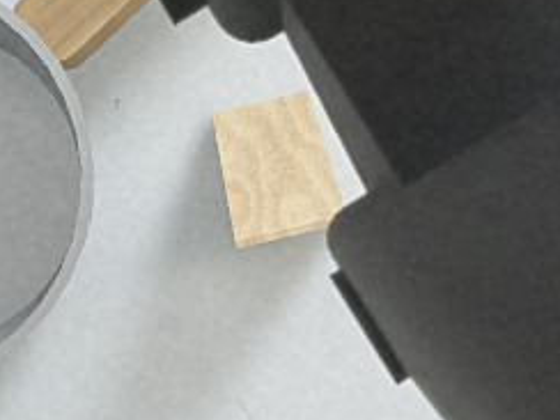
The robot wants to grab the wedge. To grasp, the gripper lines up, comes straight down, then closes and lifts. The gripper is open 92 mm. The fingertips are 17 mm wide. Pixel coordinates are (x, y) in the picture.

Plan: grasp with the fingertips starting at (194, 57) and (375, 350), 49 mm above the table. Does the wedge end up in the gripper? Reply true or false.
false
